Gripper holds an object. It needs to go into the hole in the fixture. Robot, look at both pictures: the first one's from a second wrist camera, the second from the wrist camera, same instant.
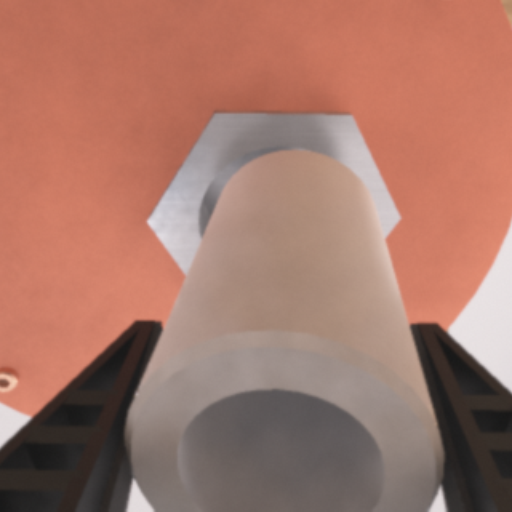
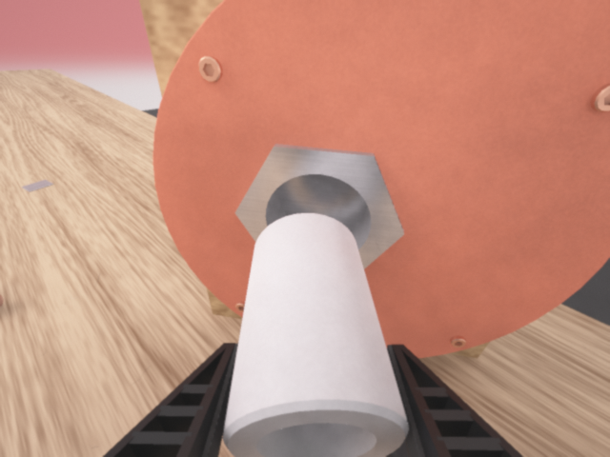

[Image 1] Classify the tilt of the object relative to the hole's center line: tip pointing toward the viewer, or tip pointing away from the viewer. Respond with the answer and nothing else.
Away

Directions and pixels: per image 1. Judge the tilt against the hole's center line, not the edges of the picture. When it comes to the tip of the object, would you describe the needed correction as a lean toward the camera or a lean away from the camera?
Toward

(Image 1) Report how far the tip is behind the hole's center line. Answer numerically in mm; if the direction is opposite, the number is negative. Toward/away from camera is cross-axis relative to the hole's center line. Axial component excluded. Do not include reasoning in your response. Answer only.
-4.2

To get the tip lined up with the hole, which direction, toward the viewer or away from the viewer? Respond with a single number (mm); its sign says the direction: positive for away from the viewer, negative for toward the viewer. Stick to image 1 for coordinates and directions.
4.2

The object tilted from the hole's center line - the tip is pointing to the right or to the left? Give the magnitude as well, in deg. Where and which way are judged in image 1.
Right, 10°

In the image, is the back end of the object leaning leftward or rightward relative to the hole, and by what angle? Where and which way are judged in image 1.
Leftward, 10°
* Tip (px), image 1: (295, 226)
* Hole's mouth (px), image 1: (278, 220)
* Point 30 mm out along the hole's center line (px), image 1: (302, 317)
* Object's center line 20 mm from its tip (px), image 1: (291, 291)
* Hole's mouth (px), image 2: (316, 223)
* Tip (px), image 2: (305, 255)
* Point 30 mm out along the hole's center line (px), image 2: (301, 292)
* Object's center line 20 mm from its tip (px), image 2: (308, 310)
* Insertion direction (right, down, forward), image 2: [0.16, -0.57, 0.81]
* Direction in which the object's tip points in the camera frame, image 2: [-0.04, -0.60, 0.80]
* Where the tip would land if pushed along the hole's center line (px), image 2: (311, 234)
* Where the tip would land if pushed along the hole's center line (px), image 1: (287, 199)

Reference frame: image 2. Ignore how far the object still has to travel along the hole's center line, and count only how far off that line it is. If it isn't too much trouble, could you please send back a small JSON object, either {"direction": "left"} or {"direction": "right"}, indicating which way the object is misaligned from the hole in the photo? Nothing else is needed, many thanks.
{"direction": "left"}

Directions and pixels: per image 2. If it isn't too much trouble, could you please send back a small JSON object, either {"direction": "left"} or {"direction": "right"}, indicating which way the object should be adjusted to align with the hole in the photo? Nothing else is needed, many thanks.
{"direction": "right"}

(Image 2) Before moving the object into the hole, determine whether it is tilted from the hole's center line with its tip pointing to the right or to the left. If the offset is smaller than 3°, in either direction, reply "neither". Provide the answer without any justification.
Left

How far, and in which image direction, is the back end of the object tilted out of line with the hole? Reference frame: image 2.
11° to the right
